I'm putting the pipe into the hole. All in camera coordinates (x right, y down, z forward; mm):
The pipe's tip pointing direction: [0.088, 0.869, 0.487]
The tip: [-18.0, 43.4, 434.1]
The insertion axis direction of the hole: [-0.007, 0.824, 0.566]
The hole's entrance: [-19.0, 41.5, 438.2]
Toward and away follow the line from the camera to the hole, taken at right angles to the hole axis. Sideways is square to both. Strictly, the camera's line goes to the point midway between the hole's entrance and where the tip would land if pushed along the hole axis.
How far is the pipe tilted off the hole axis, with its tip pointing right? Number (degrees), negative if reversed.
5
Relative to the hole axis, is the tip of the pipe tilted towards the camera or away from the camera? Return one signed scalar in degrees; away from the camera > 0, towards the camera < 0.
-5
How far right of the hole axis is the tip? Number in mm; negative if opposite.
0.8
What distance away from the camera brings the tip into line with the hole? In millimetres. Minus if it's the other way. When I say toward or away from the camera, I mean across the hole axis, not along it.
4.5
